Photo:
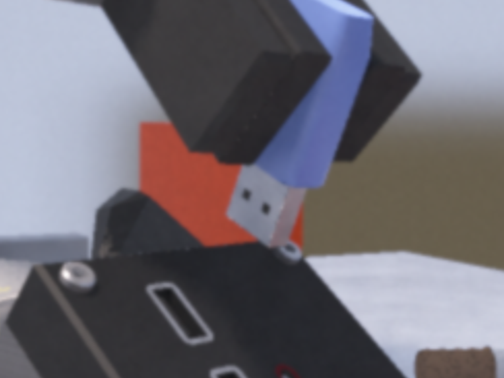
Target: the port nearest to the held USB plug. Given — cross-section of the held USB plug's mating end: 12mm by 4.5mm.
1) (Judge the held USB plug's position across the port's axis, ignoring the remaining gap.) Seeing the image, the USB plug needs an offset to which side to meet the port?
The left
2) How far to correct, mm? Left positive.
3.8 mm
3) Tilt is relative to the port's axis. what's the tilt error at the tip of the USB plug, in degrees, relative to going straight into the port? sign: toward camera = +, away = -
+9°
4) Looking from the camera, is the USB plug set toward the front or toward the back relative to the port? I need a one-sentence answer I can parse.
It is set toward the back.
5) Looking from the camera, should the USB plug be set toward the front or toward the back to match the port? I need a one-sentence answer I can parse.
It should be set toward the front.
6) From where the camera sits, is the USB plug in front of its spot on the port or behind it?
behind
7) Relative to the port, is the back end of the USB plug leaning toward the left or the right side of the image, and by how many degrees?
Toward the left side, 12 degrees
